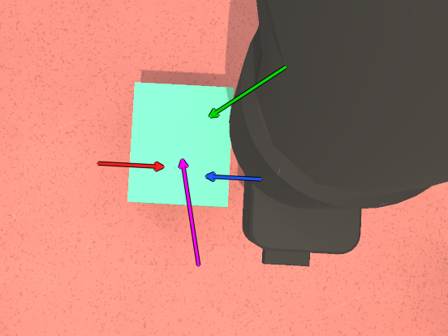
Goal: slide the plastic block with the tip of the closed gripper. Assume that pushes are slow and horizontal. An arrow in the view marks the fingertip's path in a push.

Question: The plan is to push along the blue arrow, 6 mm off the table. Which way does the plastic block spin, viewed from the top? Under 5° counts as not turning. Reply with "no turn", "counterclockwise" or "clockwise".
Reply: clockwise
